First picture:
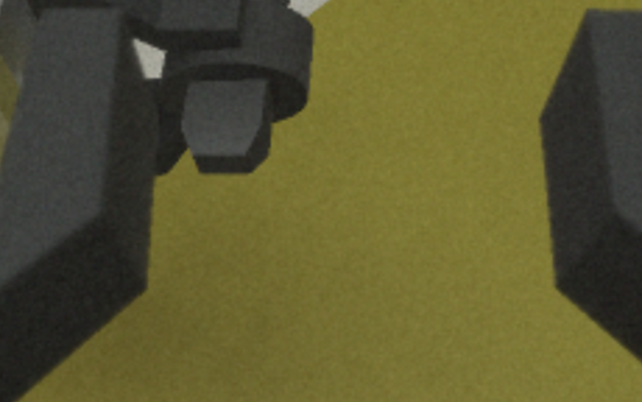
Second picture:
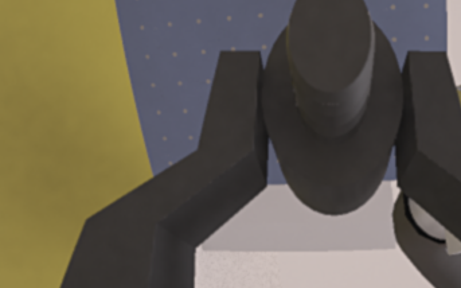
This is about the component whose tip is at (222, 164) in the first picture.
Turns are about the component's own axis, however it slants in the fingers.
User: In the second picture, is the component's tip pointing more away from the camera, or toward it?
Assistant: away
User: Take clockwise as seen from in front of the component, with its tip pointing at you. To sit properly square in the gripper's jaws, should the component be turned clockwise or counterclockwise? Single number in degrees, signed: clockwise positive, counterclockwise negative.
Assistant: 0
